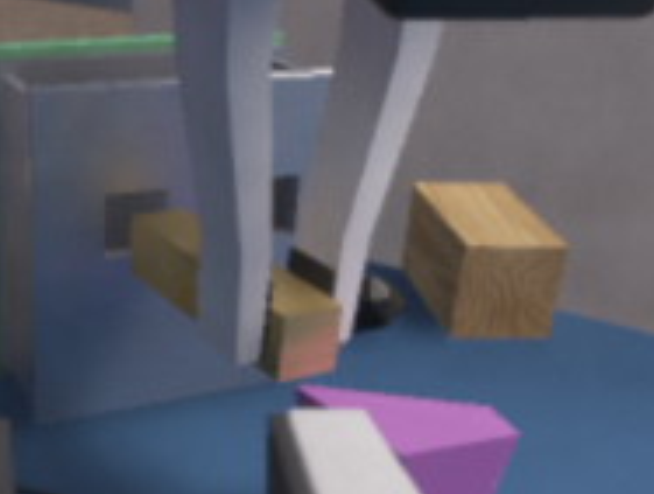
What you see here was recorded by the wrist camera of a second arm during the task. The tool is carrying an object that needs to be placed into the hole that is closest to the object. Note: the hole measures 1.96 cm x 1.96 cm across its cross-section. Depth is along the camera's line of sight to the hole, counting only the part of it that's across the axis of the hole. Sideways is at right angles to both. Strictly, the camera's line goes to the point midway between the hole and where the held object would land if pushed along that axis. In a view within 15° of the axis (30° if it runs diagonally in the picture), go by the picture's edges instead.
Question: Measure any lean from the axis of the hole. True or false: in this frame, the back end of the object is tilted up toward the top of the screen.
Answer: True
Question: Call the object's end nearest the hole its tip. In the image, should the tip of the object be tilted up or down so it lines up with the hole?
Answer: up
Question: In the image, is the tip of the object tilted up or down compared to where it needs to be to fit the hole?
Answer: down
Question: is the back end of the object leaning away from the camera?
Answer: yes
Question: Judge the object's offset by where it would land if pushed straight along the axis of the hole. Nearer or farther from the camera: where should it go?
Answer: nearer
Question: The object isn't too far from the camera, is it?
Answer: Yes, it is.
